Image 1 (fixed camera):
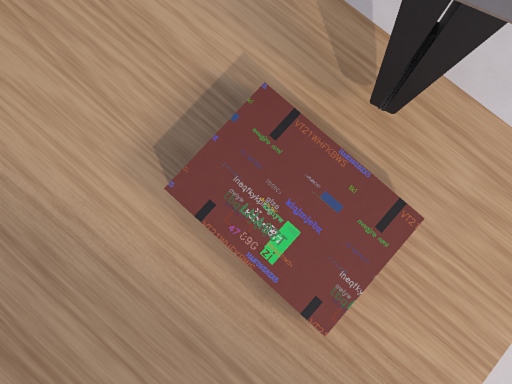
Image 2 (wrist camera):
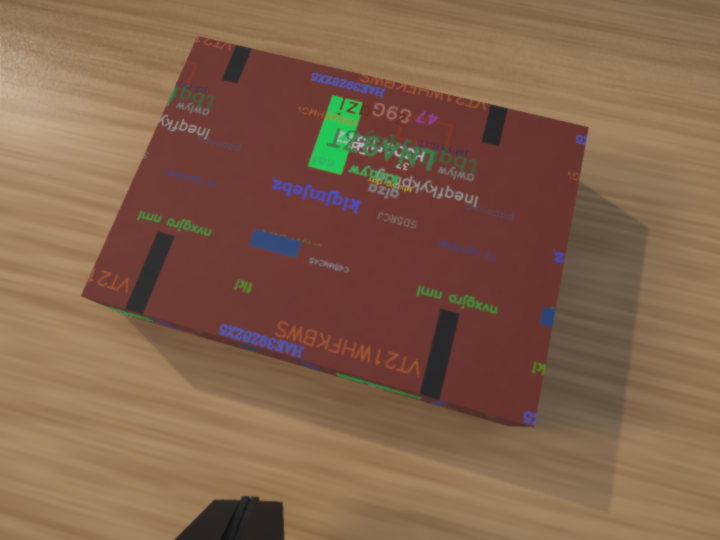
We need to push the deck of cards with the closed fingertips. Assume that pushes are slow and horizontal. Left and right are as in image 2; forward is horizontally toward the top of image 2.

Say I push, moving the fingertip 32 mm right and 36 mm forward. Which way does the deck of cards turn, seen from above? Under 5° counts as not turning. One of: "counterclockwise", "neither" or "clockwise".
counterclockwise

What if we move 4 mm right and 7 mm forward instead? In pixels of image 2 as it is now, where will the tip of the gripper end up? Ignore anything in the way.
(273, 482)

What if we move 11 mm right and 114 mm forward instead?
(322, 12)
